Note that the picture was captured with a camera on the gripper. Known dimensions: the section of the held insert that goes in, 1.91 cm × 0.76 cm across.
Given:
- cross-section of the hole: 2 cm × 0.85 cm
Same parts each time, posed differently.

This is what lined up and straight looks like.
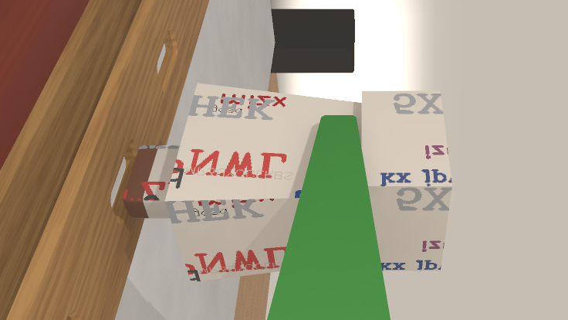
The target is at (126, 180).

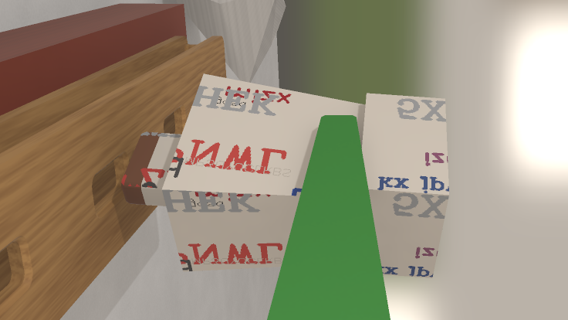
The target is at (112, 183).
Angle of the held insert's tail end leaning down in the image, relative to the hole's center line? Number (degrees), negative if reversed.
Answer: 3
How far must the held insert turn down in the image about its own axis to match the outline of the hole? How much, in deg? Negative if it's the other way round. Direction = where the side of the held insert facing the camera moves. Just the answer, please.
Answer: -27
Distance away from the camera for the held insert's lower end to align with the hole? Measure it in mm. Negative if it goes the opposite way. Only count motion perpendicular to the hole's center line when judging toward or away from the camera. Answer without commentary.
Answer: -6.5
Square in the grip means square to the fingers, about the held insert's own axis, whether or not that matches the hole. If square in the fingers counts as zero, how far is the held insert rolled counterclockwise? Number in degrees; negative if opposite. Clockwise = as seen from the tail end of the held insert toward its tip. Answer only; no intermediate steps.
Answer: 0
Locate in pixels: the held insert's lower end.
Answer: (134, 166)
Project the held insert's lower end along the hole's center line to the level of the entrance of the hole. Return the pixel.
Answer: (123, 166)

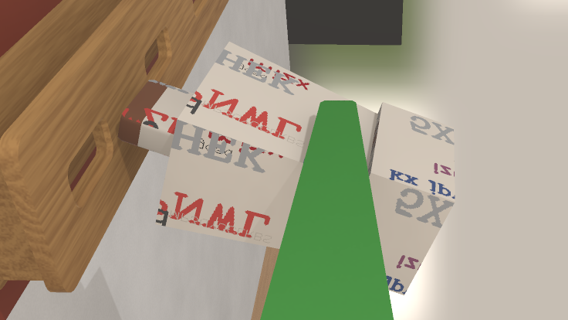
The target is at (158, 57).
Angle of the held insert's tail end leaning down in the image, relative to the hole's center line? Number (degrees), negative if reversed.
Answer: 19
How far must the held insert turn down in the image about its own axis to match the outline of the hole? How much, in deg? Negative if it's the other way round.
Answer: 0
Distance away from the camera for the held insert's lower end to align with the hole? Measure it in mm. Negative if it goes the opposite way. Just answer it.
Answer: 24.2
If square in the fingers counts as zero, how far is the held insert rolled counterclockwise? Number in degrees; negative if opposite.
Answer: -12
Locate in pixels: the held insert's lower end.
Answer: (134, 107)
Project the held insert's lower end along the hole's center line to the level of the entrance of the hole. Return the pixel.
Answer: (126, 107)

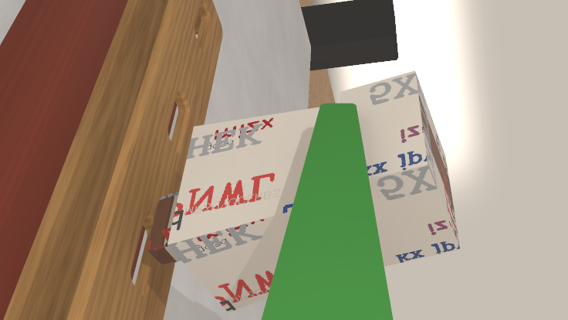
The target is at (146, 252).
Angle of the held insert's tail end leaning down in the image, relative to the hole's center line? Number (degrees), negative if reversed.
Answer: -7
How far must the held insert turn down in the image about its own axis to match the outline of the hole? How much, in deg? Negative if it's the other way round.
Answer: 2
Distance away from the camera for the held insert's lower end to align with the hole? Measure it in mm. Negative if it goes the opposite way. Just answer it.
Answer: -3.6
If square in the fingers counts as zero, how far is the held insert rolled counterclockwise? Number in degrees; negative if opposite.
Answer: 0
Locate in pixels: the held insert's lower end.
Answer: (161, 230)
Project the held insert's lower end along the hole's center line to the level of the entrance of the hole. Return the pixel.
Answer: (150, 231)

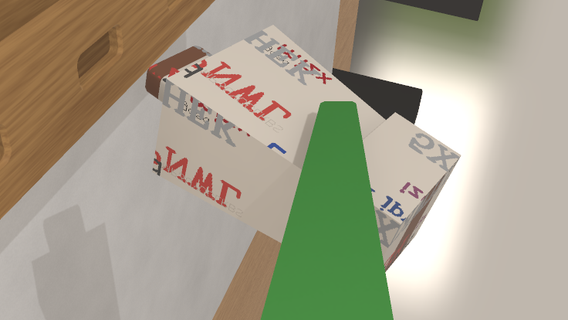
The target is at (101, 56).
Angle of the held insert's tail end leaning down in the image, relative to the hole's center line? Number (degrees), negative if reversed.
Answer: 19
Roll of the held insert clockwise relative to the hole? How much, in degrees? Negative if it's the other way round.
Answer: 1
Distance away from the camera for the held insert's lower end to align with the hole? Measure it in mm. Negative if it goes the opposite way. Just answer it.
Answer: 0.5
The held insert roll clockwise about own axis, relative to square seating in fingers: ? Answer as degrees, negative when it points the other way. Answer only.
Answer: 12
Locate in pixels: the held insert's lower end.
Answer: (171, 66)
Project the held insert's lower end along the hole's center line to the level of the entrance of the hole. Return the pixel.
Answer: (101, 49)

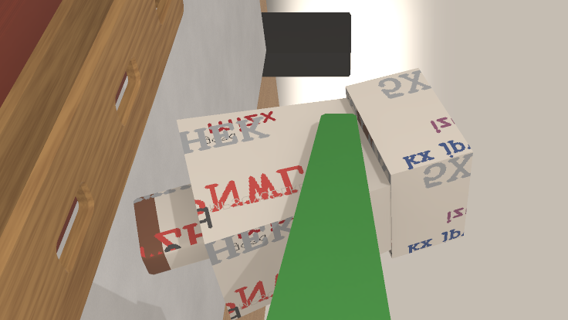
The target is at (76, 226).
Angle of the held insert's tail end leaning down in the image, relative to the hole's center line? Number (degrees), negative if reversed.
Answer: -16
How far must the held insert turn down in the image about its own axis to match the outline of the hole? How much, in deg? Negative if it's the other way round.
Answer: -1
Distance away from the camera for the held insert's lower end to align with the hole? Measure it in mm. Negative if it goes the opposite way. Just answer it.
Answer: 1.9
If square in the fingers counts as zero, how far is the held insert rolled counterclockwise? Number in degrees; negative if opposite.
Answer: 0
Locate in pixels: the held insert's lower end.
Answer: (141, 236)
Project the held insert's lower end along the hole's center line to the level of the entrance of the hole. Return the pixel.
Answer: (72, 236)

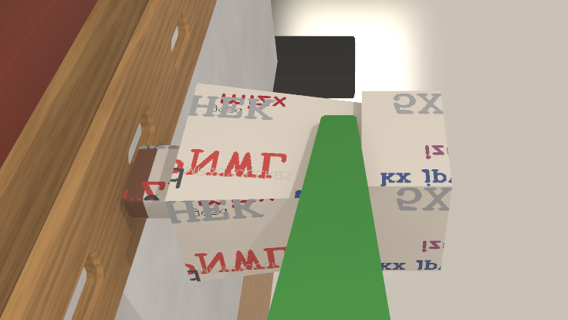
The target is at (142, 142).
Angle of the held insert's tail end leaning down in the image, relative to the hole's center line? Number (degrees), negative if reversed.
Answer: 0
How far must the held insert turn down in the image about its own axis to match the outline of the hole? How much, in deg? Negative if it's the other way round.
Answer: -3
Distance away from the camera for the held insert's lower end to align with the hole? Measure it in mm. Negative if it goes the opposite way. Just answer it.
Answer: 9.9
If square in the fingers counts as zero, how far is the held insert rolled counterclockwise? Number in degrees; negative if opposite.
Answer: 0
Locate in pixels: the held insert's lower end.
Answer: (135, 180)
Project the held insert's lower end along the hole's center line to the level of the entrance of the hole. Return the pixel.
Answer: (129, 180)

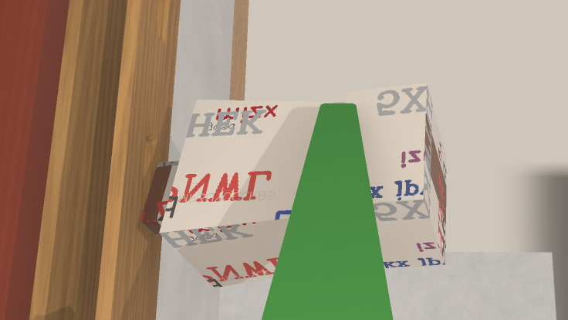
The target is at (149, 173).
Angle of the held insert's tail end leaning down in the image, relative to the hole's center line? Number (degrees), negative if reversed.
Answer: -5
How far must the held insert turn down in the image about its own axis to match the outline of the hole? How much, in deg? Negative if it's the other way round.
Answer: 20
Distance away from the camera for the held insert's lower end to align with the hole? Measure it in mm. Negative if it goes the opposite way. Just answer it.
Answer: -0.3
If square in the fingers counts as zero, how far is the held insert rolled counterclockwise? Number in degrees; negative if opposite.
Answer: 10
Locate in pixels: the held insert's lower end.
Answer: (156, 198)
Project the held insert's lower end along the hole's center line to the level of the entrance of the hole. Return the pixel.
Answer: (149, 198)
